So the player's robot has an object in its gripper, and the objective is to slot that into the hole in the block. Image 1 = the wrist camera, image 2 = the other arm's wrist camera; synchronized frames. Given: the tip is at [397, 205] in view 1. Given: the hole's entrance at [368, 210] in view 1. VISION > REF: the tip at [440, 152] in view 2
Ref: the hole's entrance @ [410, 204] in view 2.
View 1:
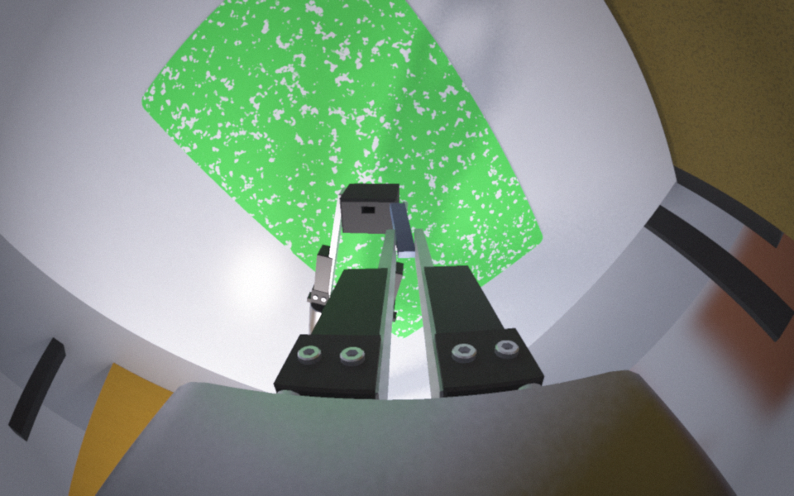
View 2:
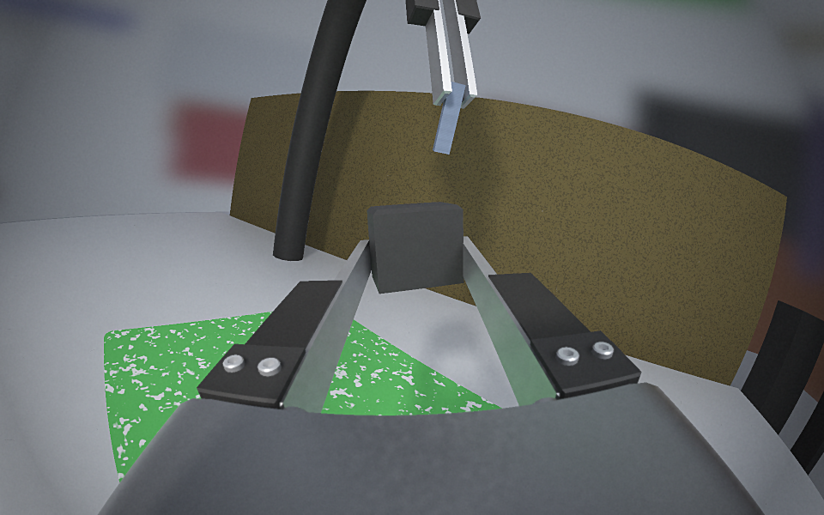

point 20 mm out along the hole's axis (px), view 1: [363, 222]
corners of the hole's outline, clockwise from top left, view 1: [361, 206], [375, 206], [375, 213], [361, 213]
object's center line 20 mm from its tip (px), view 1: [401, 228]
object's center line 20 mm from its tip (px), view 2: [449, 116]
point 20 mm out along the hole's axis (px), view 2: [408, 163]
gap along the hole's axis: 26.6 mm
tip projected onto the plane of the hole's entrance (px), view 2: [442, 200]
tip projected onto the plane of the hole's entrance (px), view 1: [399, 190]
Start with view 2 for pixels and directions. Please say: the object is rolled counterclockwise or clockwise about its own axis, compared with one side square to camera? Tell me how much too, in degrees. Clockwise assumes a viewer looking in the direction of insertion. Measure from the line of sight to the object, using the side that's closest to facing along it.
Hard to tell from this view: somewhere between 9° clockwise and 22° counterclockwise. A closer look or another angle would help.
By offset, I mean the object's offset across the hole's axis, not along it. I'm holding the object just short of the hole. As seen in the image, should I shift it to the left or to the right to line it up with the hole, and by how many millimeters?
To the left, 16.9 mm
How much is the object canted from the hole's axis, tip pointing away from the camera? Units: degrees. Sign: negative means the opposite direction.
+13
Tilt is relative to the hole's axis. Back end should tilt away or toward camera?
away
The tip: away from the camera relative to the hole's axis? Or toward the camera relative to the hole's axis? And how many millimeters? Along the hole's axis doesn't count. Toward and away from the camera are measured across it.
19.8 mm away
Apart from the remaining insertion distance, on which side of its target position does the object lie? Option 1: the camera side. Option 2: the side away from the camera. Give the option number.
2
